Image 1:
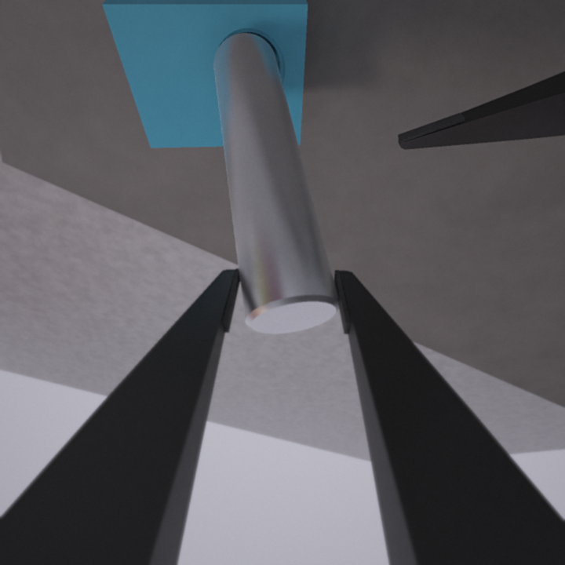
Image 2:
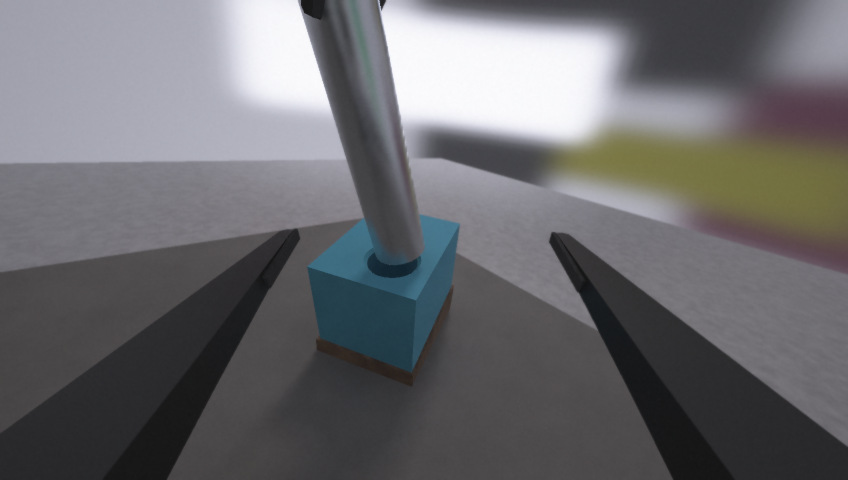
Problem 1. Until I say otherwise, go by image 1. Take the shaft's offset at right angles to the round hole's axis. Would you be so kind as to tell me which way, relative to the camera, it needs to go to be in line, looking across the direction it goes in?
Away from the camera
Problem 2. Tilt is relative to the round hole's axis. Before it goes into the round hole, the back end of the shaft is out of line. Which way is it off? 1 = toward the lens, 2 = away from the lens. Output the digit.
2
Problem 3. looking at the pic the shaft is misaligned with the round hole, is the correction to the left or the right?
to the right
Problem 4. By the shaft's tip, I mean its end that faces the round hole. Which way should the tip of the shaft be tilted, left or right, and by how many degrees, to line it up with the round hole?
Right, 7.1 degrees
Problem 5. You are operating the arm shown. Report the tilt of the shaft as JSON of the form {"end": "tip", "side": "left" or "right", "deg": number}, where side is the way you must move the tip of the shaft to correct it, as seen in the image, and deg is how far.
{"end": "tip", "side": "right", "deg": 7.1}
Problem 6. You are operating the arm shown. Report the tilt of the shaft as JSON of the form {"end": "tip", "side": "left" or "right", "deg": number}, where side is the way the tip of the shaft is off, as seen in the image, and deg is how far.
{"end": "tip", "side": "left", "deg": 7.1}
